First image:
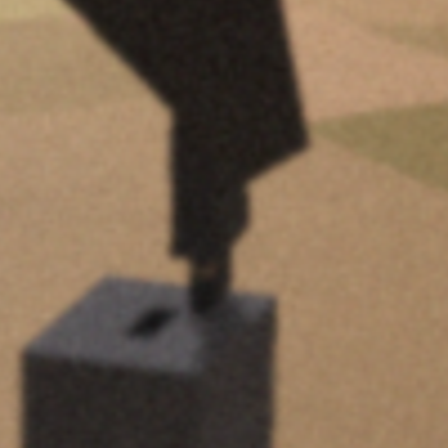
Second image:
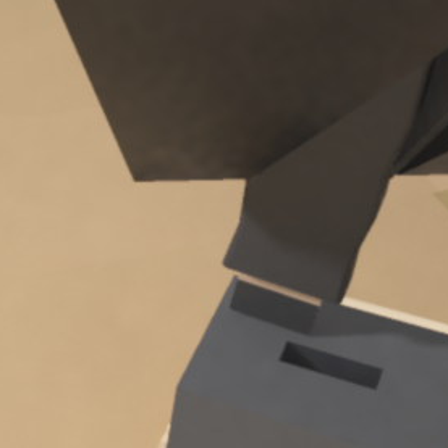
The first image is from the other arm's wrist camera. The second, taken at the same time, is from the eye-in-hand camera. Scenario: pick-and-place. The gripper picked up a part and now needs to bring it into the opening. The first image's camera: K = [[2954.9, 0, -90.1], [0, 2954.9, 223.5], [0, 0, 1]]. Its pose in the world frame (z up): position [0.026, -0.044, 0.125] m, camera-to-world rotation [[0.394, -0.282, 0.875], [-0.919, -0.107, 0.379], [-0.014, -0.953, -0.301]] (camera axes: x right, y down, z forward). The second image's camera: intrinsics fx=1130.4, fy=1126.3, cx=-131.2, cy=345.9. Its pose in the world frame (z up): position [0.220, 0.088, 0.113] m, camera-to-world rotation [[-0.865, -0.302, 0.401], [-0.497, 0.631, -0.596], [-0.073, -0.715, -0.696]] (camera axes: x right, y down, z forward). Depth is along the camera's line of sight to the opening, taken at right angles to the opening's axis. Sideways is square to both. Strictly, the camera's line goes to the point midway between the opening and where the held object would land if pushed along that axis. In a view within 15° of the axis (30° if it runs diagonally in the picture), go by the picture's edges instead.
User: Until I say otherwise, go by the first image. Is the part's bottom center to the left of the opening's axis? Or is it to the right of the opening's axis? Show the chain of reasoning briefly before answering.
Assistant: Bottom at (211, 300), opening at (151, 322)
Gap along the axis ≈ 0.4 mm
Pushed straight in, it lands at (210, 305)
Its miss has a component of 58.7 px right
Scale that way ≈ 13.37 px/mm
Offset = 58.7 / 13.37 = 4.4 mm
Answer: Right

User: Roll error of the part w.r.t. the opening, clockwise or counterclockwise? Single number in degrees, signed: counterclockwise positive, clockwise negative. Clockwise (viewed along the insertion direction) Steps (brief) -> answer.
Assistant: Across its bottom, its midline runs from (201, 299) to (220, 301)
Matched to the opening, that would run from (201, 299) to (220, 301)
So it's rolled about 0°
Answer: 0

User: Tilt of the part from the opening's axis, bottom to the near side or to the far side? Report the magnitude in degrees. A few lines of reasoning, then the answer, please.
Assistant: Bottom at (211, 300)
10 mm back along its center line: (210, 177)
If it were straight, that would be at (213, 174)
The difference has a component of 2.6 px to the near side
At about 3.83 px/mm, that's 2.6 / 3.83 = 0.7 mm
Its rear end leans asin(0.7 / 10) = 4° that way, so its bottom points to the far side
Answer: Far side, 4°

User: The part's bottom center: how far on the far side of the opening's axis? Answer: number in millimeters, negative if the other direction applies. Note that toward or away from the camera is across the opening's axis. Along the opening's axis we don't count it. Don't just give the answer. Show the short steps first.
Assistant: The first image: bottom at (211, 300), opening at (151, 322)
The second image: bottom at (270, 316), opening at (330, 364)
Let g be the gap along the axis, d the offset away from the first image's camera, and s the offset to the right in the first image
s ≈ 4.4 mm
In the first image it looks 1.7 mm out along the axis: 0.94 g + 0.33 d = 1.7
In the second image it looks -5.1 mm across the axis (right is positive): -0.97 d - 0.25 s = -5.1
Solving: g = 0.4 mm, d = 4.1 mm
Answer: 4.1

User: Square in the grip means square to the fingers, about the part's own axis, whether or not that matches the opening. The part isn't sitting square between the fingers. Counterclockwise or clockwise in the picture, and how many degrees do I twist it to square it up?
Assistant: Counterclockwise, 31°

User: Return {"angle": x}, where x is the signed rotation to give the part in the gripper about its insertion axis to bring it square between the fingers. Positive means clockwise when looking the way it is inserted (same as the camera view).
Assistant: {"angle": -31}
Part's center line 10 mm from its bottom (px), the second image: (305, 215)
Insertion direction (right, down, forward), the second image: [0.07, 0.71, 0.70]
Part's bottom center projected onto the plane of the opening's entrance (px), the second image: (269, 319)
